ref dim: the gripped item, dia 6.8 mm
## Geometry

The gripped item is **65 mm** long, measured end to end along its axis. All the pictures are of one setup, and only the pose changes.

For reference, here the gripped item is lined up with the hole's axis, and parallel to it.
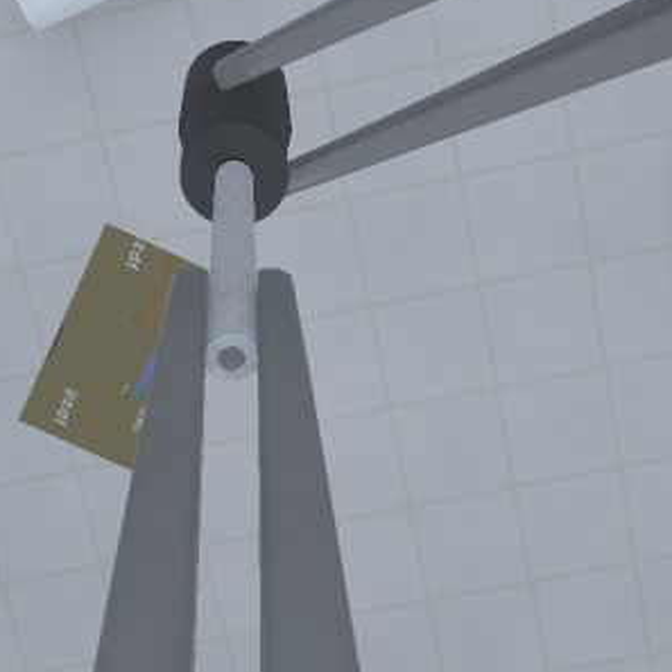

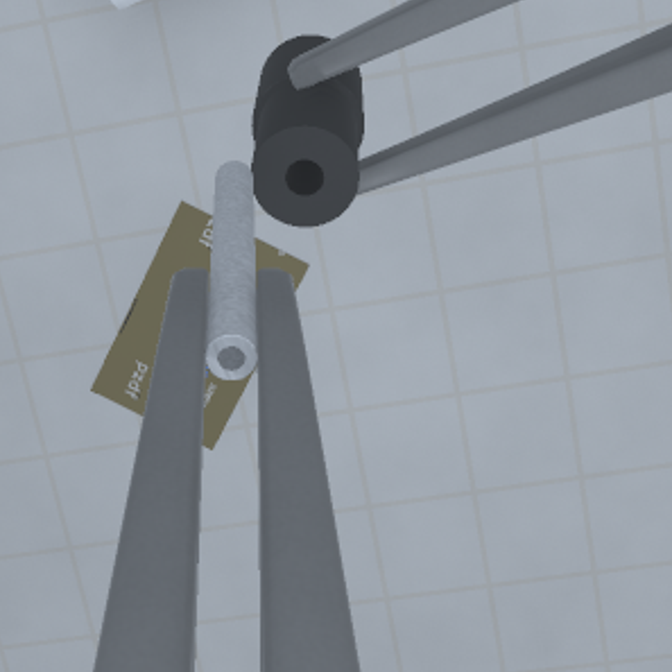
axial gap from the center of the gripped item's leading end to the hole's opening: 3.0 mm

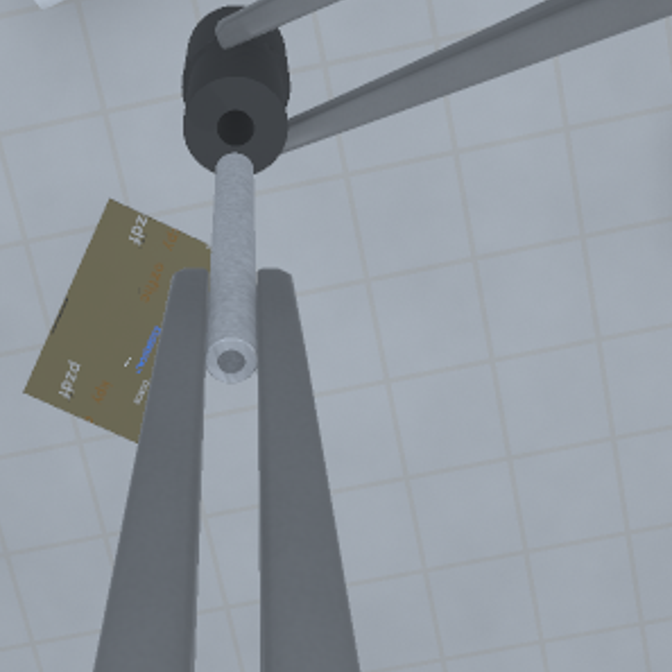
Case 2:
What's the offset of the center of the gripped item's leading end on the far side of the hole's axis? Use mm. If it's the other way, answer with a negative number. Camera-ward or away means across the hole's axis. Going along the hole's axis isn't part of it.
+3.5
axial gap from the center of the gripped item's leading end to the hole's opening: 13.7 mm

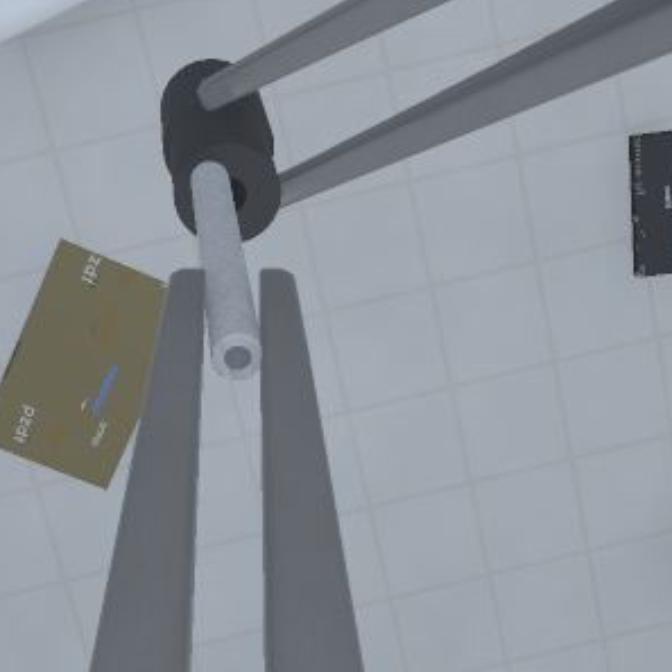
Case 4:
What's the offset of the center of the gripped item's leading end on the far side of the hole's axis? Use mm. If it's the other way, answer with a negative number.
-4.9
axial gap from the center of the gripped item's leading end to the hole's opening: 3.2 mm

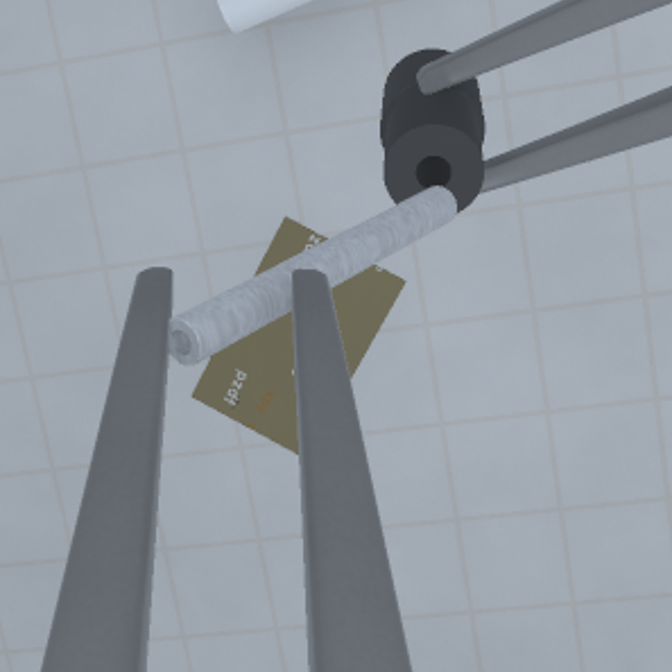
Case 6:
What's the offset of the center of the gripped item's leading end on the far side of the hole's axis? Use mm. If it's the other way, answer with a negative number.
-5.0
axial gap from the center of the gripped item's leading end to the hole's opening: 30.3 mm

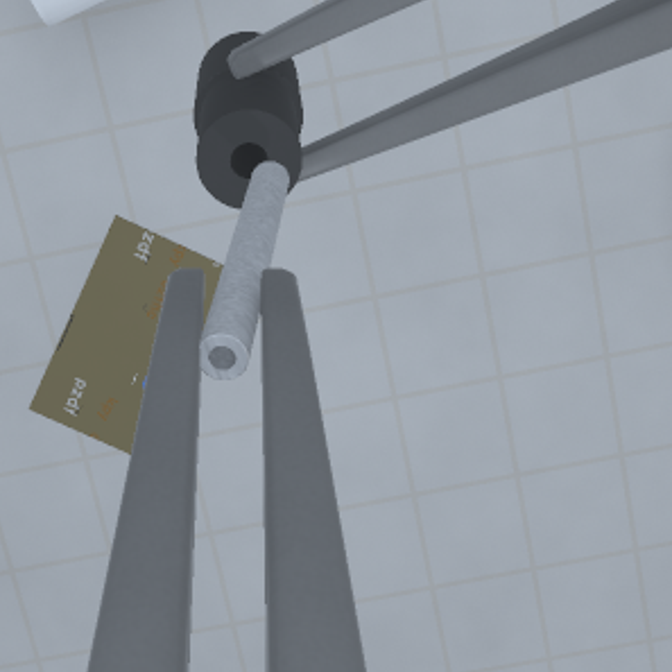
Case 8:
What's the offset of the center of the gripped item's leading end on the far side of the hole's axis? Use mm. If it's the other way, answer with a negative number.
+0.3
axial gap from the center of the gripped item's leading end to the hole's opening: 9.4 mm
